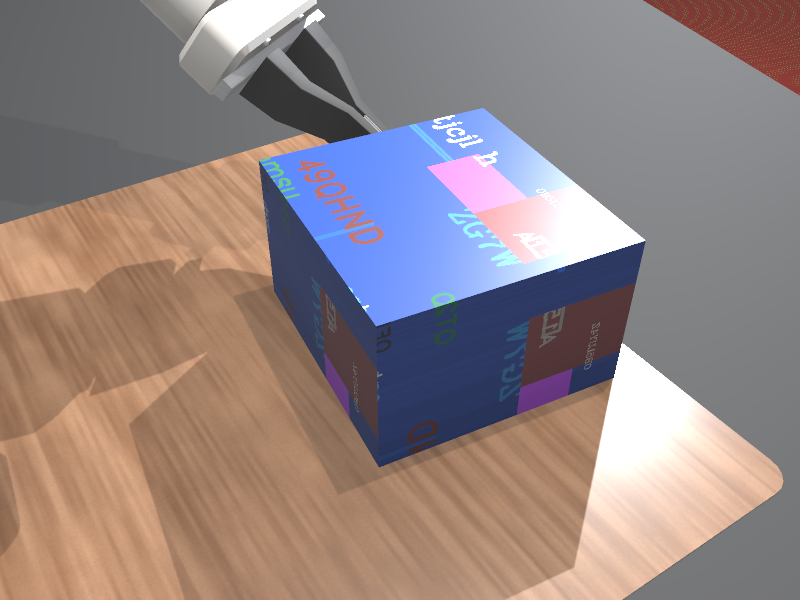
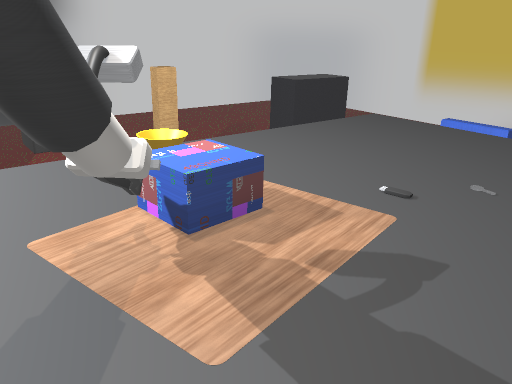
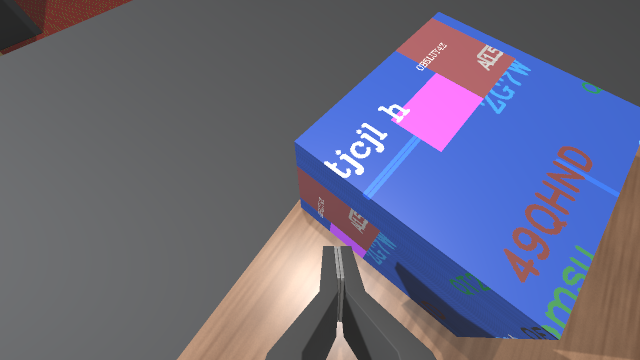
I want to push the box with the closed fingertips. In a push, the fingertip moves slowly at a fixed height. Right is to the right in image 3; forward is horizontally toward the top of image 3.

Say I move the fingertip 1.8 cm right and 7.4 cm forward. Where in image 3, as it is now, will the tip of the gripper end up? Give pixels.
(363, 134)

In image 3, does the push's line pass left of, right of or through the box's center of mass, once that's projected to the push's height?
Left of it

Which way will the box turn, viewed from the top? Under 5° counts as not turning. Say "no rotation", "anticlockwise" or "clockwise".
clockwise

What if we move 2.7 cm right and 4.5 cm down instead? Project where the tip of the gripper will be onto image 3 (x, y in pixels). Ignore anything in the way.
(377, 282)

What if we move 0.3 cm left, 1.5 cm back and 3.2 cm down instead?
(327, 307)

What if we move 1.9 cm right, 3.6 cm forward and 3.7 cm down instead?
(361, 219)
